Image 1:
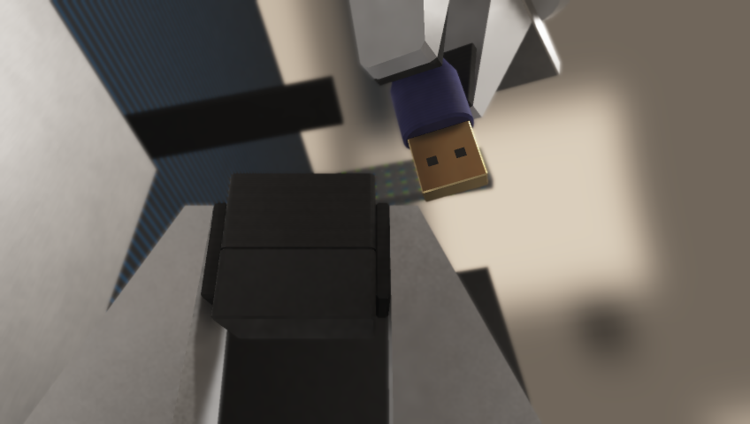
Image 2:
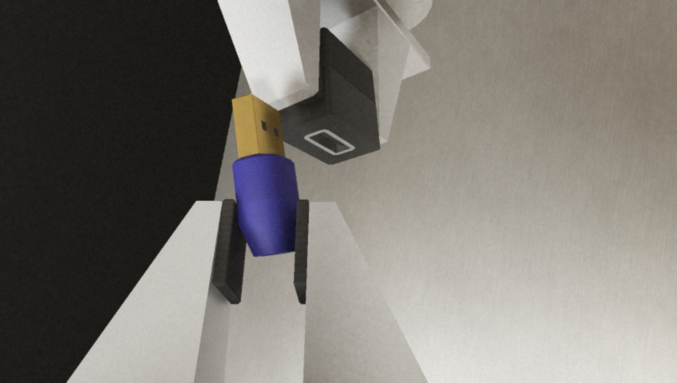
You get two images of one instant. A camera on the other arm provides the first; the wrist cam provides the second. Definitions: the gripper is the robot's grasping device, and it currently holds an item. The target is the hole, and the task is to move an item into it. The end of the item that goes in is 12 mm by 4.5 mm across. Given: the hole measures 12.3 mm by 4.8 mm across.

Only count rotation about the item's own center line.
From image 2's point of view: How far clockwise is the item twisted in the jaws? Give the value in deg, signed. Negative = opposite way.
-19

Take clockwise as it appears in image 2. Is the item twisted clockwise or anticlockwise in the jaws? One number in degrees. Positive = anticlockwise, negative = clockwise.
19

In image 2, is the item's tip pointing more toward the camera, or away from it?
away

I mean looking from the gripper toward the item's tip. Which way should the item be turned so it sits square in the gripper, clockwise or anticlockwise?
clockwise
